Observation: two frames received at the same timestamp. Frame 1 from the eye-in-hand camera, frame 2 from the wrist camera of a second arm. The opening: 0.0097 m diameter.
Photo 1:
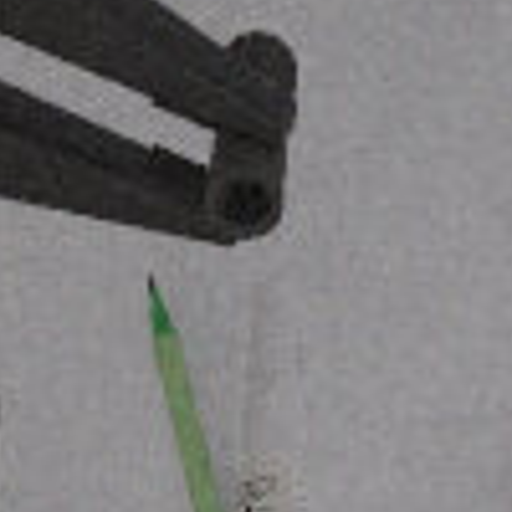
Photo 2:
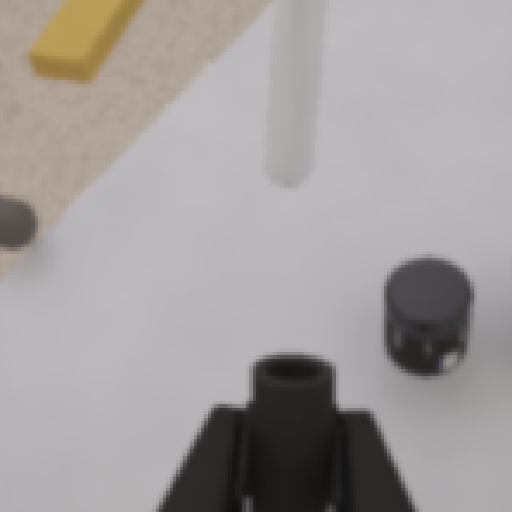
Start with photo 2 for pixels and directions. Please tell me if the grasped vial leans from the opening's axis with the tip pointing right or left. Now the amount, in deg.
left, 2.6 degrees

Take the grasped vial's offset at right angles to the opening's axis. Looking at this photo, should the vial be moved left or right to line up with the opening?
It should be moved right.

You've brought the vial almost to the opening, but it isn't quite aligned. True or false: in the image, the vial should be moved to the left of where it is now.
False

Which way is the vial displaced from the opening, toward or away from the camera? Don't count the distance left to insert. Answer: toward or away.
away

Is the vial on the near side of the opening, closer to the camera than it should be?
No
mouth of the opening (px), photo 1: (244, 205)
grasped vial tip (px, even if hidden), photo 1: (275, 290)
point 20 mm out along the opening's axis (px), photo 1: (238, 259)
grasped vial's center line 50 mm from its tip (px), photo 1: (266, 496)
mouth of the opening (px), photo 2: (293, 368)
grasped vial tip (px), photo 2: (286, 187)
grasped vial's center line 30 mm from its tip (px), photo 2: (300, 11)
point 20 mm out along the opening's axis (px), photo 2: (297, 256)
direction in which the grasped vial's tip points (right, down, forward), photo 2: [-0.08, 0.99, 0.14]
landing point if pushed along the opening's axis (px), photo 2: (281, 355)
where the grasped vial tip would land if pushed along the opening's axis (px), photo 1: (279, 205)
